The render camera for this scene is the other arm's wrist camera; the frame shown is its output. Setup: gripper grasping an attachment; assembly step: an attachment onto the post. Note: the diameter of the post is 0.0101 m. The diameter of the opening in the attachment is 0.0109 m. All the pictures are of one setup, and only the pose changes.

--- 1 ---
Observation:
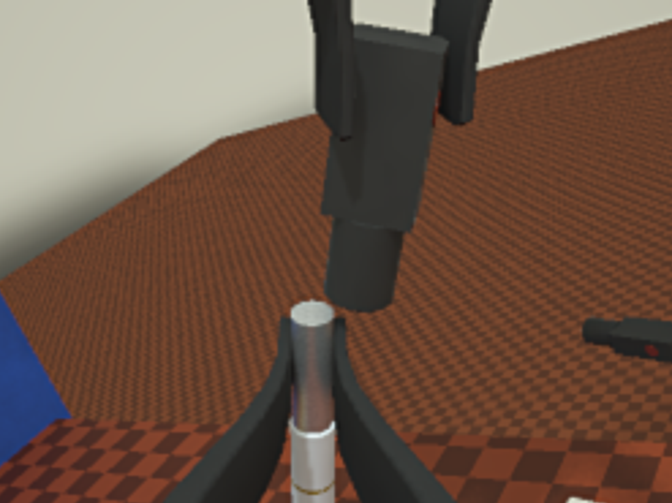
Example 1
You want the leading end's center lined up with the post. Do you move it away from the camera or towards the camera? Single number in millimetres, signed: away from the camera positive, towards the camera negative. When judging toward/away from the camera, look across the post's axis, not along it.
-6
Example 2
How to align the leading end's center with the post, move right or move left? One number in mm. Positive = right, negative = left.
-11

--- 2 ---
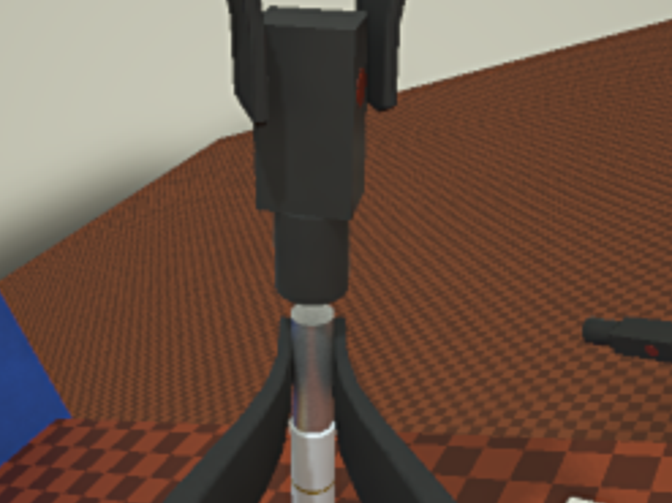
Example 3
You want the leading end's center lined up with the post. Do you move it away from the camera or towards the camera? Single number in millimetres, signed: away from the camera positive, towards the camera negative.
0
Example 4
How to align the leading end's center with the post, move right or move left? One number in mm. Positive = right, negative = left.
0

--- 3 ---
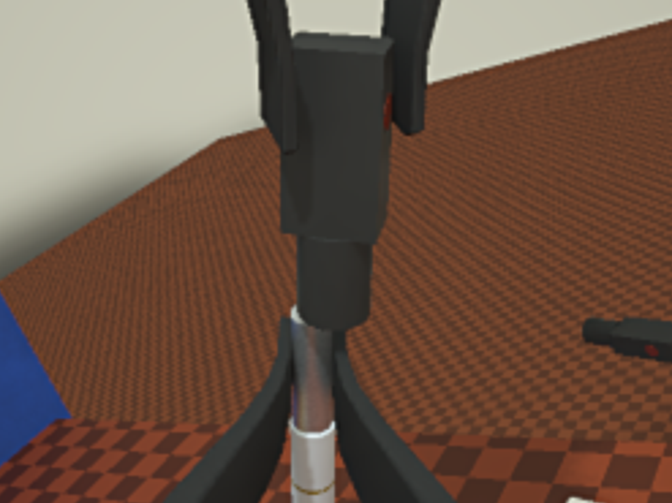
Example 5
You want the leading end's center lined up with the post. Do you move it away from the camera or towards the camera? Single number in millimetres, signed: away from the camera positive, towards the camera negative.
+3
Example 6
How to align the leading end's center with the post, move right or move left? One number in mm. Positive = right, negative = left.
-5

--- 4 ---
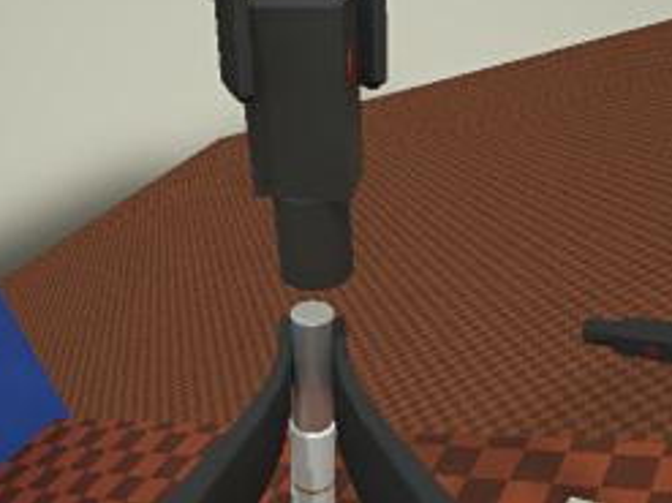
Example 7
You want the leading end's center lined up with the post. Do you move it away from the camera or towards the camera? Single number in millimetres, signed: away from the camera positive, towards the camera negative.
+1
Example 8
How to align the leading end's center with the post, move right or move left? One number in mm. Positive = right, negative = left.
-1

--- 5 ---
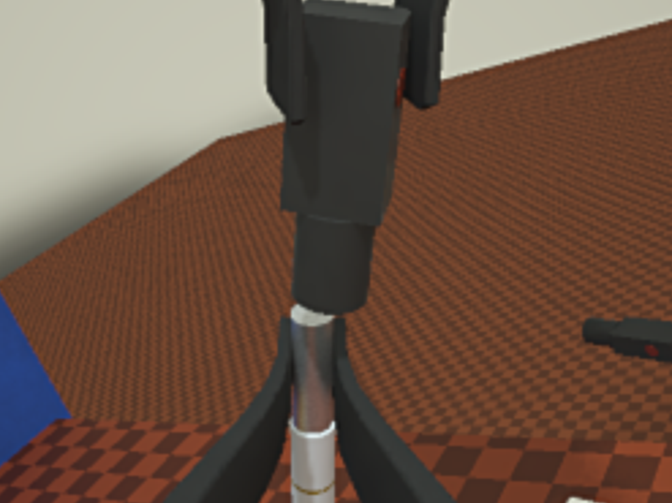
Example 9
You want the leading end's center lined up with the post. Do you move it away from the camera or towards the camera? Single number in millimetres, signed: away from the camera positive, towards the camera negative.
+9
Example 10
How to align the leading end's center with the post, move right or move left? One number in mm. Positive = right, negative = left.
-4

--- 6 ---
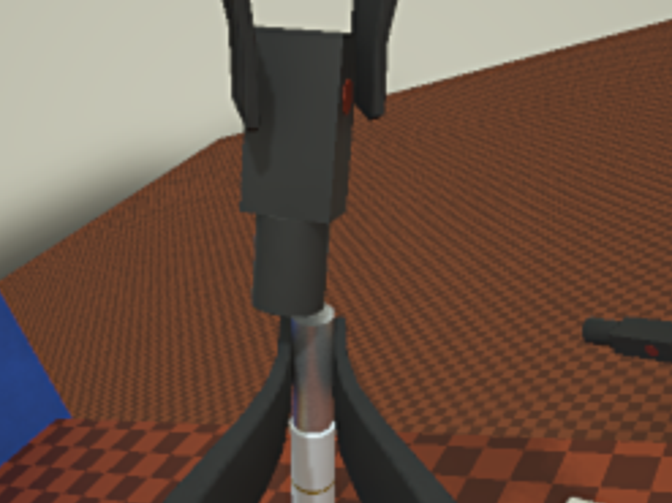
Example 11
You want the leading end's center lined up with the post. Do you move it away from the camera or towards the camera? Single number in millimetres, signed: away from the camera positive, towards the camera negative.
+1
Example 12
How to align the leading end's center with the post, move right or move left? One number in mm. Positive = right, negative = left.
+6

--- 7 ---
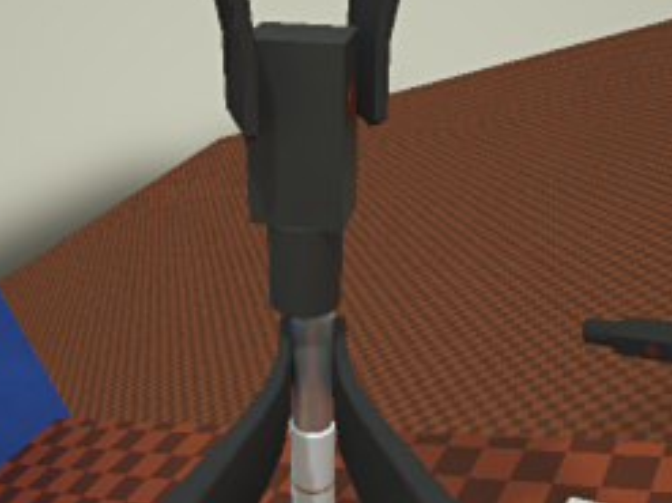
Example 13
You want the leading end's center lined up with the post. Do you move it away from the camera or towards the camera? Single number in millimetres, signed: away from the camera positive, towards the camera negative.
+1
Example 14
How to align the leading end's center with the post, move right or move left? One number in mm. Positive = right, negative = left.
+2
